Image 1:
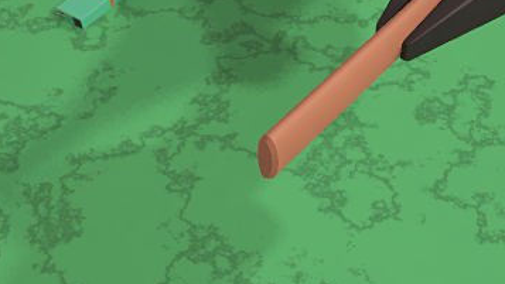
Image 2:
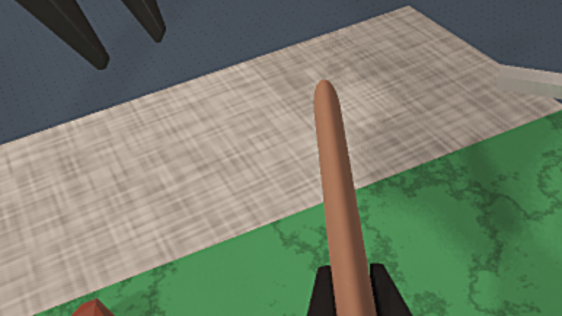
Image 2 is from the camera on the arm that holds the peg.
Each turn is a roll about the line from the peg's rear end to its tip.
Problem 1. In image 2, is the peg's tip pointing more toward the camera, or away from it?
Away
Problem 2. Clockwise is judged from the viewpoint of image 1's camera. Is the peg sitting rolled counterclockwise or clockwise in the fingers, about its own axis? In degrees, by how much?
6° clockwise
